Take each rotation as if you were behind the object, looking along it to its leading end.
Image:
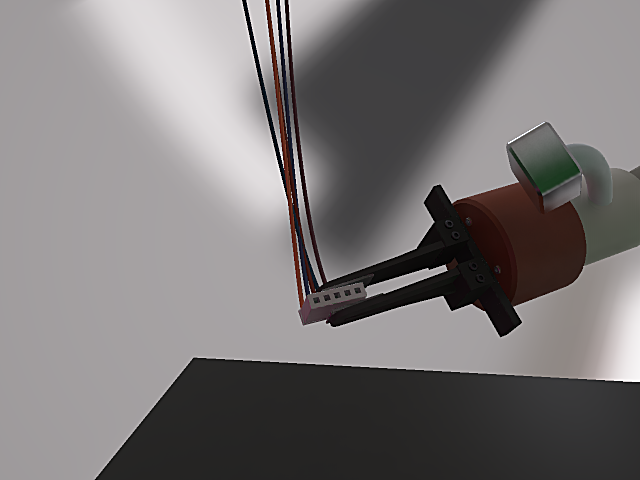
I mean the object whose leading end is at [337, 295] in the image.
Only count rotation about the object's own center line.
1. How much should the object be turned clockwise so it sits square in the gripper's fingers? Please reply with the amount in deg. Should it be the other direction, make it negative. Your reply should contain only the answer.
5
